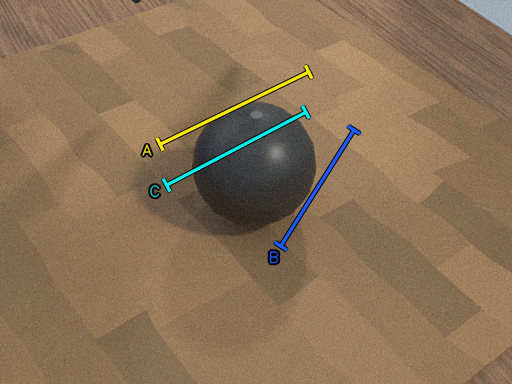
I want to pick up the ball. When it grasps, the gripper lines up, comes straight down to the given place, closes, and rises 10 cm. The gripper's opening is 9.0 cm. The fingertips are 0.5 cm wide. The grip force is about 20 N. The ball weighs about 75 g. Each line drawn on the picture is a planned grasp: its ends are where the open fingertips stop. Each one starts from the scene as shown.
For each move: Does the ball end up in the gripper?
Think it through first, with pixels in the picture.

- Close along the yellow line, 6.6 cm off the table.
Open fingertips: (160, 144) and (308, 72)
Way in: clear.
Between the pads: nothing. They close 0.4 cm short of it.
Answer: No

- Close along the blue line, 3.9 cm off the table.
Open fingertips: (280, 246) and (354, 129)
Way in: clear.
Between the pads: nothing. They close 0.5 cm to the side of it.
Answer: No
